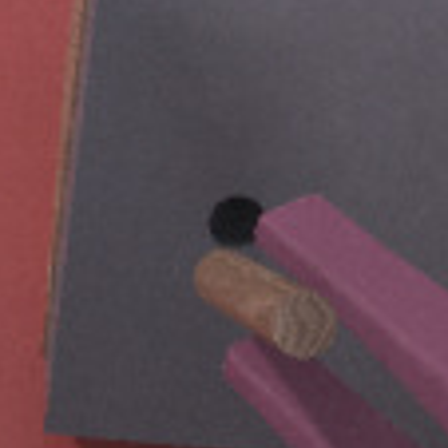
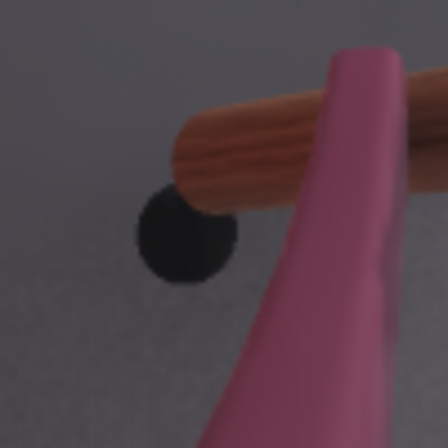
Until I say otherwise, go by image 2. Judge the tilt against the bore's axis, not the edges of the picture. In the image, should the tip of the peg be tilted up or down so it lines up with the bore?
down

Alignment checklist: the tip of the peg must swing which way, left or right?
right

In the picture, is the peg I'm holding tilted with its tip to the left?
Yes

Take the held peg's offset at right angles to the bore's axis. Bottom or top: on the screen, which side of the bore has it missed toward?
top
